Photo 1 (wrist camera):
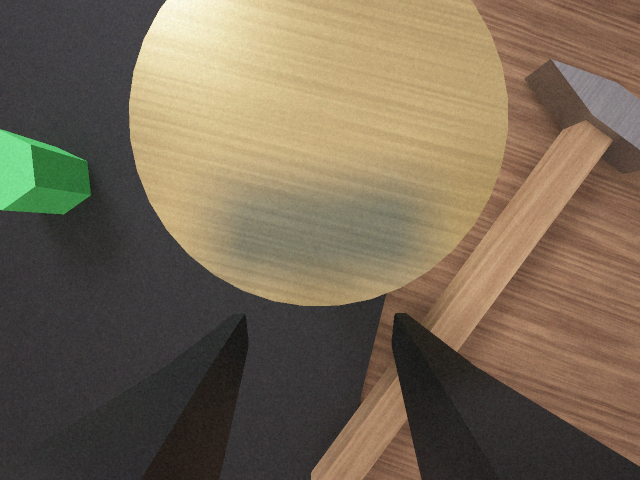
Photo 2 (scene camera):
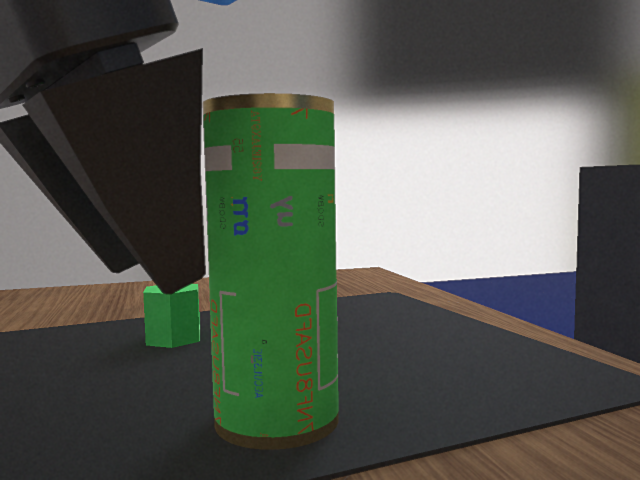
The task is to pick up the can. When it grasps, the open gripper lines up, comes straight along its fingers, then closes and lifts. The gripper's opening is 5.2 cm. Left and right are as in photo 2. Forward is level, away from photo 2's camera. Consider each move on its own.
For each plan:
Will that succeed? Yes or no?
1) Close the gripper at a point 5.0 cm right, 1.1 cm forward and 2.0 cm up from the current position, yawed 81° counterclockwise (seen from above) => No
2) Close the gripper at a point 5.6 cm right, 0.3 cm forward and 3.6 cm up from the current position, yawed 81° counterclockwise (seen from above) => No
